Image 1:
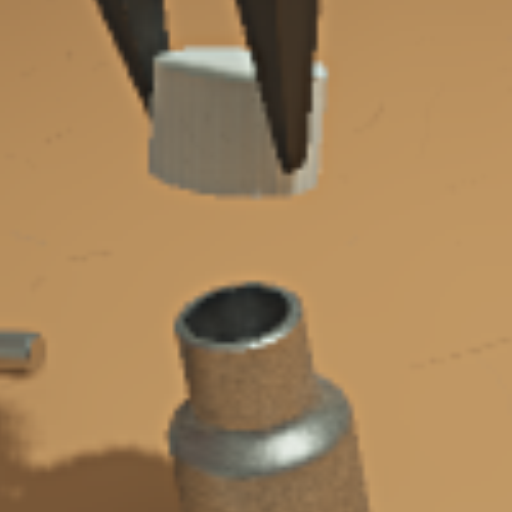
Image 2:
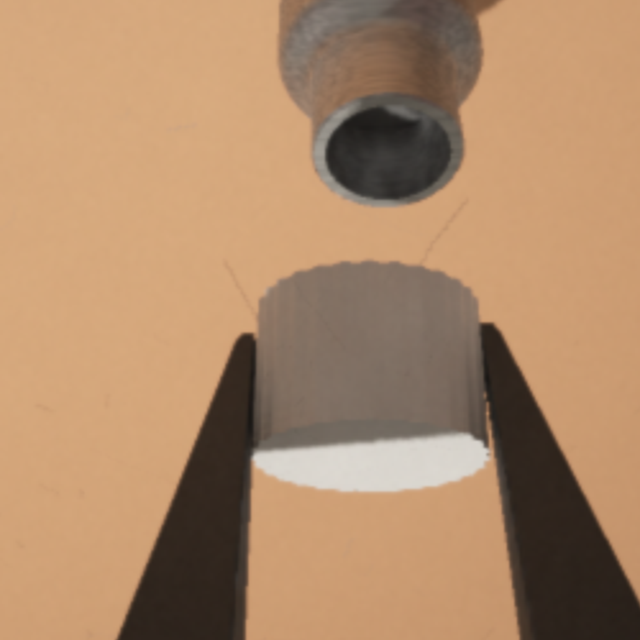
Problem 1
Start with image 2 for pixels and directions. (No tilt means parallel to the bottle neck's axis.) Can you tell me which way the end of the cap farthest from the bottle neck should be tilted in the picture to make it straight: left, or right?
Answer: Right

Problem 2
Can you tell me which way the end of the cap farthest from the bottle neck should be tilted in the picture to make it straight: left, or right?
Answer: Right

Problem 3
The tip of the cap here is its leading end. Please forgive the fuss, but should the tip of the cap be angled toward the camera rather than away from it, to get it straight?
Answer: No

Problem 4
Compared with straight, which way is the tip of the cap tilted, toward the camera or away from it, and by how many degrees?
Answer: Toward the camera, 17°

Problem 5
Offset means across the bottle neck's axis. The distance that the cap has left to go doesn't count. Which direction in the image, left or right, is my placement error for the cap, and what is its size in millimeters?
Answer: Left, 4 mm

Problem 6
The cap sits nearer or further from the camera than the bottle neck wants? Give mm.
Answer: Further, 1 mm.

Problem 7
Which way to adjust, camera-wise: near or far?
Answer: Near.

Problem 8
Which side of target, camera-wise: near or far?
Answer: Far.
